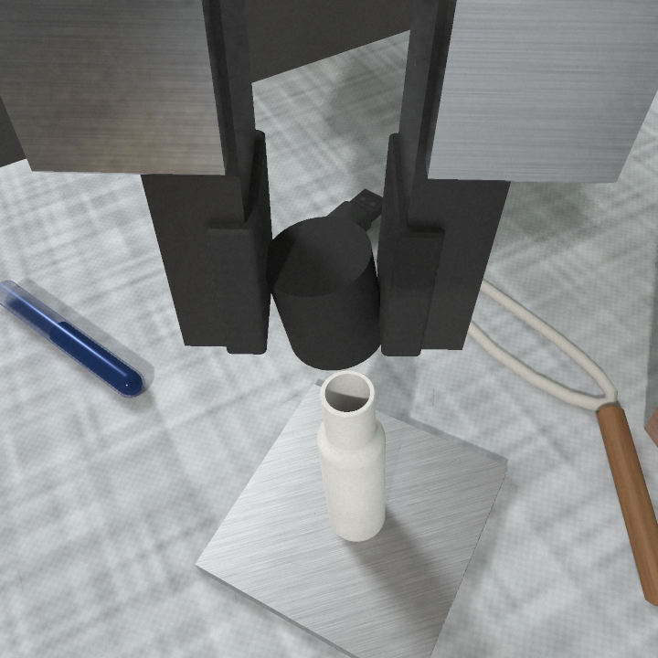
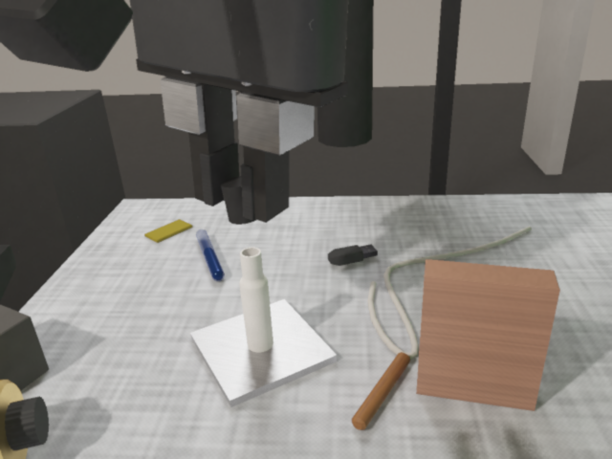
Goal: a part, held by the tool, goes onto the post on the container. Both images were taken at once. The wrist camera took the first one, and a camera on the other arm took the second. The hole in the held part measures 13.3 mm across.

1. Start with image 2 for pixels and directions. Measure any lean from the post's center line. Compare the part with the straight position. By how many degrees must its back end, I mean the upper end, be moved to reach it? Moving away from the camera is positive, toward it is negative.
-5°

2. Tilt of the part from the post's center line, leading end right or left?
right

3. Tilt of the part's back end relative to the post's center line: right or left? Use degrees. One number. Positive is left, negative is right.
5

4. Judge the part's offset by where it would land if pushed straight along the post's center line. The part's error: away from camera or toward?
Away from the camera.

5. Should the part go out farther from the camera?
No

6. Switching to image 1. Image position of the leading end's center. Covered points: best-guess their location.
(337, 331)

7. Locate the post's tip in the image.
(347, 392)

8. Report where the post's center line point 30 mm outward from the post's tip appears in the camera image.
(340, 298)

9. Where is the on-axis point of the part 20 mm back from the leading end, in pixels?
(316, 255)

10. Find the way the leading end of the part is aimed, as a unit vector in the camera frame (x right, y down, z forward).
[0.17, 0.62, 0.77]

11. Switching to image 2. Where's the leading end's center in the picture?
(245, 217)

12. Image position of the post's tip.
(250, 252)

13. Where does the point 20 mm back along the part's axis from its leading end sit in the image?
(238, 181)

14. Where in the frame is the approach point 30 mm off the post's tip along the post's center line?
(244, 201)

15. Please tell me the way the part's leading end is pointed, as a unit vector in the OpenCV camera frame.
[0.14, 0.91, 0.39]

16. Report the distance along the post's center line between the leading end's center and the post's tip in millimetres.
20.3 mm

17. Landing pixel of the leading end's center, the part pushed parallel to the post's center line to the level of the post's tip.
(249, 251)

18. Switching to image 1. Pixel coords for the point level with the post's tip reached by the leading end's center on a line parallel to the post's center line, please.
(342, 391)

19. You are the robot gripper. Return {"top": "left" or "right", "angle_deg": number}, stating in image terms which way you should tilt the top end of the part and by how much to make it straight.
{"top": "right", "angle_deg": 7}
